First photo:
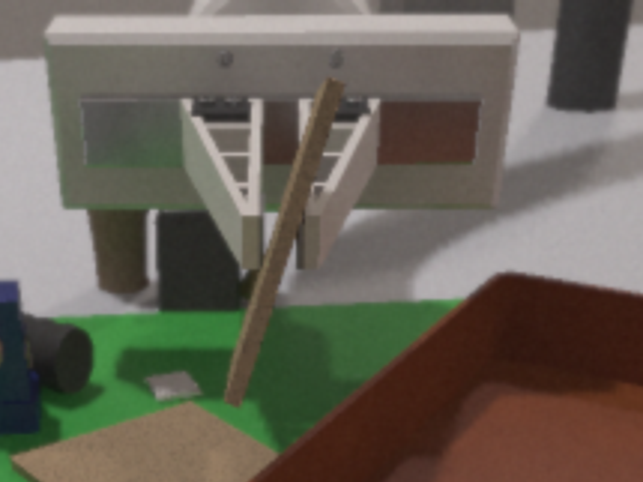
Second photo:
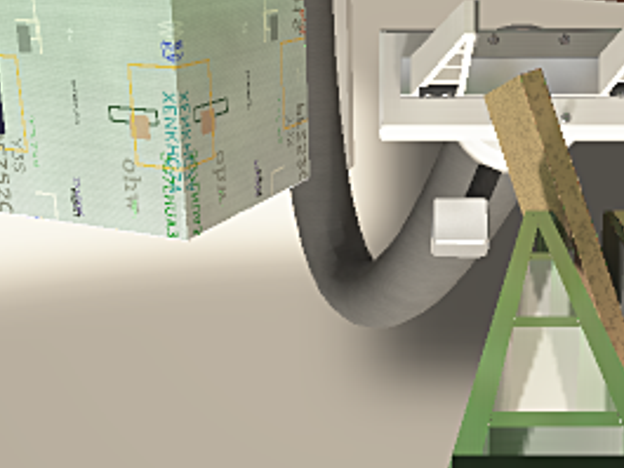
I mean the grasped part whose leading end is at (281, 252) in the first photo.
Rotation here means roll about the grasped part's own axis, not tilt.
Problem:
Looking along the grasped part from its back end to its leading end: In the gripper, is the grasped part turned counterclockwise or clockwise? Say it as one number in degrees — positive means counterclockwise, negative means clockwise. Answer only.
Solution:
19
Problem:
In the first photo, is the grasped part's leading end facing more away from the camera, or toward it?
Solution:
Toward
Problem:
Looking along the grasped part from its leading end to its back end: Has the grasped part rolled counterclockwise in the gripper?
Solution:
No
